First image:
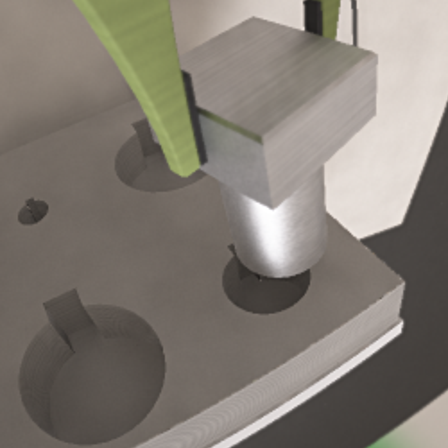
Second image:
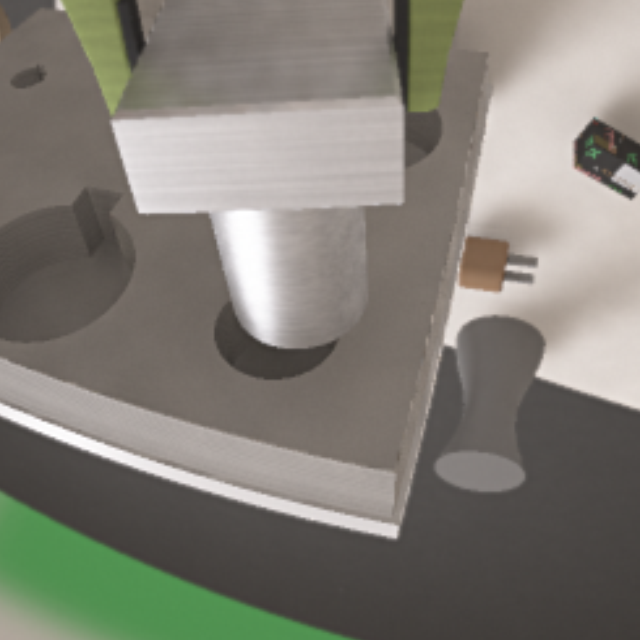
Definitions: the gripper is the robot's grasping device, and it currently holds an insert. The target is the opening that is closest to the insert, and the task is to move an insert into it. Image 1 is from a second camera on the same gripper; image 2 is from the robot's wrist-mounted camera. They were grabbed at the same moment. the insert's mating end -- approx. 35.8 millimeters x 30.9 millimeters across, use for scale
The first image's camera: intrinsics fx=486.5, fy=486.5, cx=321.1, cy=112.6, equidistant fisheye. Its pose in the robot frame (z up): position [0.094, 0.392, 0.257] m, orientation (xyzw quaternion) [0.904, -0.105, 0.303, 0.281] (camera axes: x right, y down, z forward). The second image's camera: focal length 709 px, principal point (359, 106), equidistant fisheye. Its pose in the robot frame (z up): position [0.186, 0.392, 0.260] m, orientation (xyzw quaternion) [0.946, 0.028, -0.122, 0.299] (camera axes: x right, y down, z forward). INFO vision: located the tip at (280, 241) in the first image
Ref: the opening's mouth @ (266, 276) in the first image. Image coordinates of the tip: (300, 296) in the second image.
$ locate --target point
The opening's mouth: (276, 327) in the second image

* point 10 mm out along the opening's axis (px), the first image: (263, 259)
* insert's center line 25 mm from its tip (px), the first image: (273, 188)
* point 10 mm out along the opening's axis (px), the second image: (272, 302)
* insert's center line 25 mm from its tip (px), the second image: (288, 218)
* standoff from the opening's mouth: 14.6 mm
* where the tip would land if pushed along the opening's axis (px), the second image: (305, 334)
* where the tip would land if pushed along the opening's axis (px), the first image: (284, 267)
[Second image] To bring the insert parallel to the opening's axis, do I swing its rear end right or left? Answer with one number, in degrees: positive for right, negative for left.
+1
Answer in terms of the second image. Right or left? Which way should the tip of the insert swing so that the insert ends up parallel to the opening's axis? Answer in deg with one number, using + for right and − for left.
-1
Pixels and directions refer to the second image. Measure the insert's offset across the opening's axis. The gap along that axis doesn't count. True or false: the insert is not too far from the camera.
True
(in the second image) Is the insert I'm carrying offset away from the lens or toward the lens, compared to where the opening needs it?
It's offset toward the lens.
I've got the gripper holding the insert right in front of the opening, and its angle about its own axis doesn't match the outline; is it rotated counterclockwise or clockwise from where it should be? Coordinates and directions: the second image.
It's rotated 16° counterclockwise from where it should be.
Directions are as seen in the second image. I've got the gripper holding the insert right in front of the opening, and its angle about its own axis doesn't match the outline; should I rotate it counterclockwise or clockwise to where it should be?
Rotate it 16° clockwise.
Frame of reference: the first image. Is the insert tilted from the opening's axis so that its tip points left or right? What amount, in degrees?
1 degree right
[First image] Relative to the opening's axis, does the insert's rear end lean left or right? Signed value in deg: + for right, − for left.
-1
